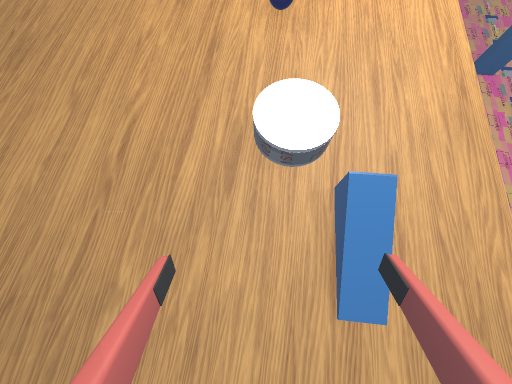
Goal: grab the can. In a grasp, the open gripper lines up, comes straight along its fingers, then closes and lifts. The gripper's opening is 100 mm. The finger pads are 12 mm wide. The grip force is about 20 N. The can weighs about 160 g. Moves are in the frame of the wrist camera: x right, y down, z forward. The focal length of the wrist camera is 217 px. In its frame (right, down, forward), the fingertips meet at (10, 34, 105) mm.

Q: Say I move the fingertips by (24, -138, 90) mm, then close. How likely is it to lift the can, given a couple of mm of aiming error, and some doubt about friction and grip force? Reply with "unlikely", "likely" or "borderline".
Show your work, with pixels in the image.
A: Open fingertips: (237, 78) and (349, 74)
Their height above the table: 60 mm
Way in: clear.
Between the pads: nothing. They close 27 mm to the side of it.
Answer: unlikely
